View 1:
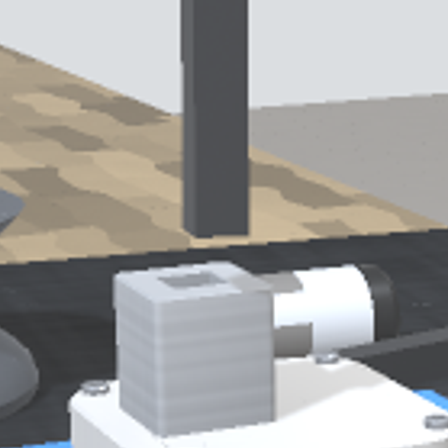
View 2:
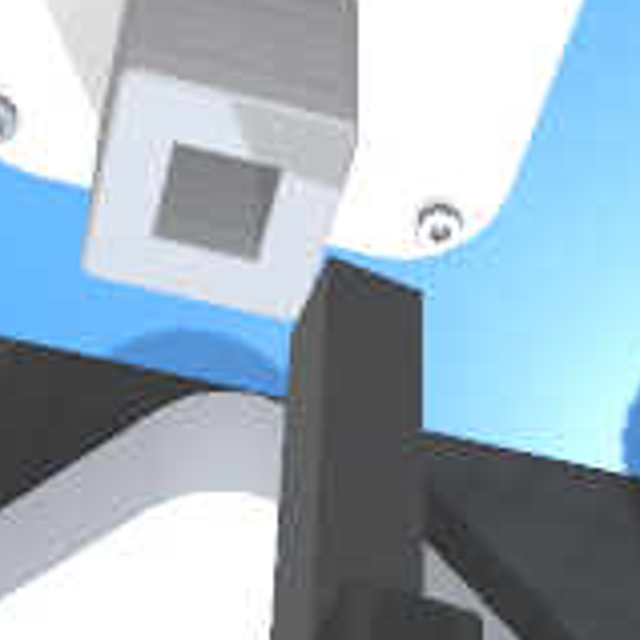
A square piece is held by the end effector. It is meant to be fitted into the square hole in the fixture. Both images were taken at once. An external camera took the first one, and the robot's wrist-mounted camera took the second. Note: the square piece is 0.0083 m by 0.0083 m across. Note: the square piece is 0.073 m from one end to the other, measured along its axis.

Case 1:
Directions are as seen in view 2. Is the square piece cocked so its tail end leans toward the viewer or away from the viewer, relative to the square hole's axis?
toward

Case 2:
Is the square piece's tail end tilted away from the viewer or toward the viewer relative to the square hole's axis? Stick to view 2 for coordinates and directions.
toward

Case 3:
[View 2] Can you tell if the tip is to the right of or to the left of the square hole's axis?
right

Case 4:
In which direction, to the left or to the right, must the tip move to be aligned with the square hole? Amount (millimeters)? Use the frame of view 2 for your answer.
11.8 mm left

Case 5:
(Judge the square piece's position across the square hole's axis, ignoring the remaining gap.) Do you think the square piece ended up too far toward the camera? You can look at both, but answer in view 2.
No

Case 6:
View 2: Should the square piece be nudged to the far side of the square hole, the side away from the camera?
No

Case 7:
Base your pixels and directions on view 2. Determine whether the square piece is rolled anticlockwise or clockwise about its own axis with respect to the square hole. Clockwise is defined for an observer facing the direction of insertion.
clockwise

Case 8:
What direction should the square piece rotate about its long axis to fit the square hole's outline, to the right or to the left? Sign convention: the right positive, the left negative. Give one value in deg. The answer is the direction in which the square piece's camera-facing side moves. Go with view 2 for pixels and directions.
-8
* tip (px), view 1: (215, 232)
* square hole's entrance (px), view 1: (192, 279)
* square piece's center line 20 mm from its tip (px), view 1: (215, 100)
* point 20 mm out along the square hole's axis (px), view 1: (188, 153)
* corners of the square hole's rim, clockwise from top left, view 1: (155, 276), (209, 270), (230, 282), (175, 288)
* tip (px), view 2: (355, 313)
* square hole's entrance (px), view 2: (216, 204)
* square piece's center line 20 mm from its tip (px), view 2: (351, 461)
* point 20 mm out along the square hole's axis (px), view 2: (206, 350)
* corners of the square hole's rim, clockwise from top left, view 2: (174, 143), (282, 170), (256, 261), (151, 237)
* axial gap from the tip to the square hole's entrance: 9.9 mm
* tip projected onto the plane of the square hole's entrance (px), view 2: (354, 243)
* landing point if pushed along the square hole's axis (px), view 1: (217, 296)

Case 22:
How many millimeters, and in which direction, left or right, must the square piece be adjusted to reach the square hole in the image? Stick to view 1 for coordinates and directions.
3.8 mm, left

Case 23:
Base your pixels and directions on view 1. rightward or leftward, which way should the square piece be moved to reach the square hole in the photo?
leftward
